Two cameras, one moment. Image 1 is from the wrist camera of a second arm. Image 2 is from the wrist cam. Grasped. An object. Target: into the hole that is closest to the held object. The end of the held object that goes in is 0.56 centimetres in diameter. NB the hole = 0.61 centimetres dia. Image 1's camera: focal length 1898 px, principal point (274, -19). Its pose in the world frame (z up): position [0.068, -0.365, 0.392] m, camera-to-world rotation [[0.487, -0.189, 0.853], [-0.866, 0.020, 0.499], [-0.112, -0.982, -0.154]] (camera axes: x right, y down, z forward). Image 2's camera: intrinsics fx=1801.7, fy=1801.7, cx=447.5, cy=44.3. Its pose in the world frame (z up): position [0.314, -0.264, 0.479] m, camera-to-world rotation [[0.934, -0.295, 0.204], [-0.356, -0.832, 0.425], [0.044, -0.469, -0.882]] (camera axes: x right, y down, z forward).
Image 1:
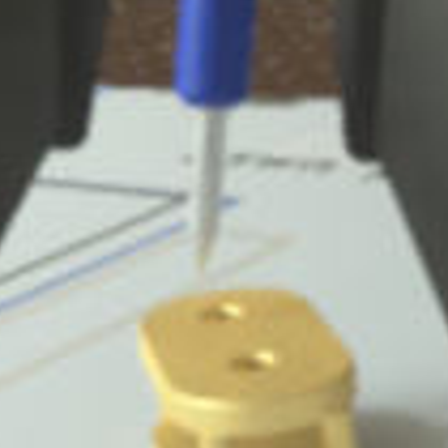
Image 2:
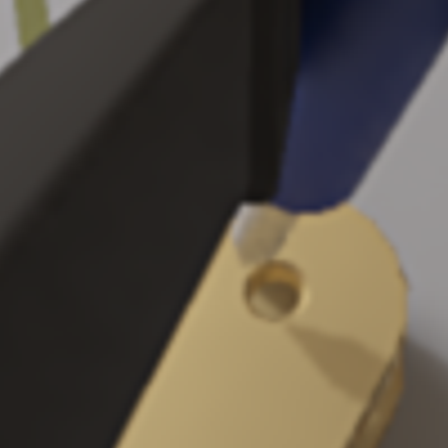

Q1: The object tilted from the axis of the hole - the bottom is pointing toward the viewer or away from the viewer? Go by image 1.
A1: Toward

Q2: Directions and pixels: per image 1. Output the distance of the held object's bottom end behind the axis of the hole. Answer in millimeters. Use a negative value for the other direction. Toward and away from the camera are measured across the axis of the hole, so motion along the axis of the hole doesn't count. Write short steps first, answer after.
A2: Image 1: bottom at (199, 274), hole at (219, 313)
Image 2: bottom at (243, 264), hole at (276, 290)
Let g be the gap along the axis, d the offset away from image 1's camera, and s the offset to the right in image 1
s ≈ -2.6 mm
In image 1 it looks 7.0 mm out along the axis: 0.95 g + 0.32 d = 7.0
In image 2 it looks -3.1 mm across the axis (right is positive): 0.7 d + 0.71 s = -3.1
Solving: g = 8.0 mm, d = -1.8 mm
=> -1.8

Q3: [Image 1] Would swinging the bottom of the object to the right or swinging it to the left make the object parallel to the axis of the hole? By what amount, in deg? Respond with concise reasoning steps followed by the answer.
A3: Bottom at (199, 274)
30 mm back along its center line: (212, 97)
If it were straight, that would be at (178, 101)
The difference has a component of 34.2 px to the right
At about 5.97 px/mm, that's 34.2 / 5.97 = 5.7 mm
Its rear end leans asin(5.7 / 30) = 11° that way, so its bottom points to the left
=> Right, 11°
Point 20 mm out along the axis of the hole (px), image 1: (205, 200)
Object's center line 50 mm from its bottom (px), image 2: (349, 59)
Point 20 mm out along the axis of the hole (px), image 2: (268, 222)
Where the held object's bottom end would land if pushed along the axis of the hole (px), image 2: (247, 290)
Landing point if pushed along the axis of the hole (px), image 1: (205, 319)

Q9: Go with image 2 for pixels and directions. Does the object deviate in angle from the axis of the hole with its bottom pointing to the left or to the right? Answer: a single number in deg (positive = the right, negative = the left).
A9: -13

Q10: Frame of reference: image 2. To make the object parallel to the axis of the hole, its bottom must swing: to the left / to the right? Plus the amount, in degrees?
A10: Right, 13°
